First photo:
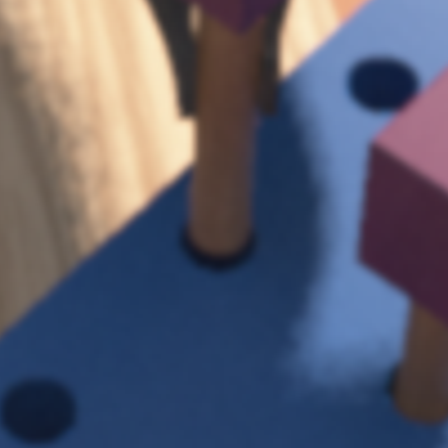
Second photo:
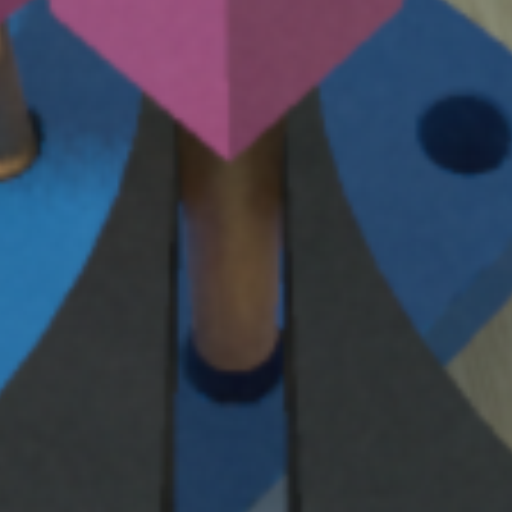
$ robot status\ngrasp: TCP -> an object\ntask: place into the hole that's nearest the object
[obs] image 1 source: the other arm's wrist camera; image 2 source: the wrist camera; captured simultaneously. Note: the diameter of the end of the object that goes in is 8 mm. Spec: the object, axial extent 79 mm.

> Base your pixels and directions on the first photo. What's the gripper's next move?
Move the object 1 mm farther from the camera. Then slide it straight in.
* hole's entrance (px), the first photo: (219, 239)
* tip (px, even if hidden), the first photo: (219, 232)
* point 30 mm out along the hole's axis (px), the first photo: (222, 103)
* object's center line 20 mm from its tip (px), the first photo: (223, 143)
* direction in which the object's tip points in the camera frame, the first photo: [-0.01, 0.57, 0.82]
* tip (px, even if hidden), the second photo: (235, 336)
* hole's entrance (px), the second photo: (234, 356)
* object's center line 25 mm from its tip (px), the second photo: (232, 219)
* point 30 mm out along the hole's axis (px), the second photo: (235, 218)
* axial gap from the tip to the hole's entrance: 3 mm
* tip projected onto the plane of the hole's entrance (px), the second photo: (235, 347)
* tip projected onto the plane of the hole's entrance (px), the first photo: (219, 244)
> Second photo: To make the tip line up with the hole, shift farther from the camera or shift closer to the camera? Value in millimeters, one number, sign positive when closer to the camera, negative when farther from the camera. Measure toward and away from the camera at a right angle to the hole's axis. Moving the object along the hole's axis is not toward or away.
1
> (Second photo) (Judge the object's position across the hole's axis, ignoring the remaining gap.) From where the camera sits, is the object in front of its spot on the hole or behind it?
behind
